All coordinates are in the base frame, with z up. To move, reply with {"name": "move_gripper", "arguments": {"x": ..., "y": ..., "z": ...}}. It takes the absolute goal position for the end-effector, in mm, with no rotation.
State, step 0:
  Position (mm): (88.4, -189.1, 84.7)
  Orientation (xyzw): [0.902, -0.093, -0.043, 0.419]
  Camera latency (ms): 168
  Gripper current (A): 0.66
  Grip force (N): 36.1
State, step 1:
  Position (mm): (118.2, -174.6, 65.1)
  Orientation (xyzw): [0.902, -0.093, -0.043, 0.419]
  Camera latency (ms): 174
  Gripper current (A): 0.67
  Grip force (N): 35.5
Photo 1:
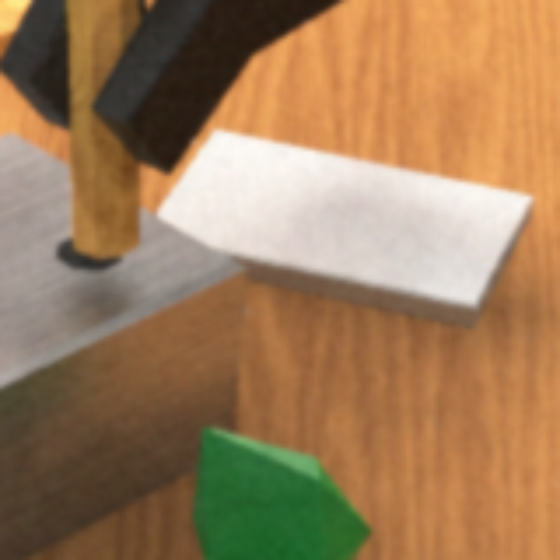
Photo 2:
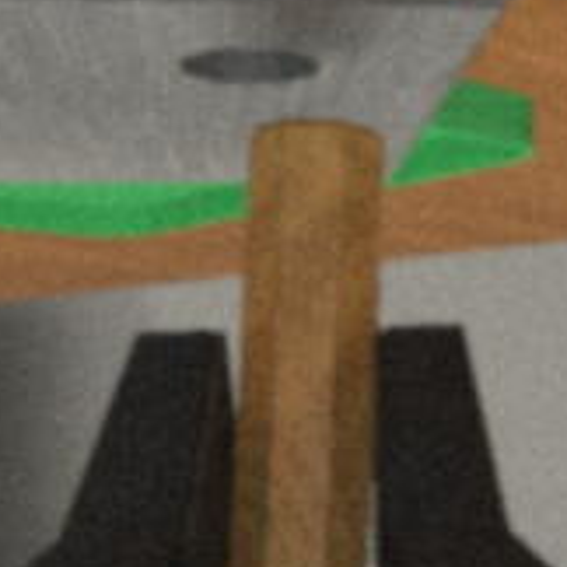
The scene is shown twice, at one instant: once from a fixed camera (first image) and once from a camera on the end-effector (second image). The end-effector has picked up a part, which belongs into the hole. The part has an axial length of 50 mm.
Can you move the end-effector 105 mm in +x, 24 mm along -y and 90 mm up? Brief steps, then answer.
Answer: Now at (118.2, -174.6, 65.1)
Move by (105.0, -24.0, 90.0)
x: 118.2 + 105.0 = 223.2
y: -174.6 - 24.0 = -198.6
z: 65.1 + 90.0 = 155.1
So: {"name": "move_gripper", "arguments": {"x": 223.2, "y": -198.6, "z": 155.1}}
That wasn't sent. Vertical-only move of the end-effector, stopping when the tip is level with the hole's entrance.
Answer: {"name": "move_gripper", "arguments": {"x": 118.2, "y": -174.6, "z": 60.4}}
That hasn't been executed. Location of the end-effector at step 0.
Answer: (88.4, -189.1, 84.7)
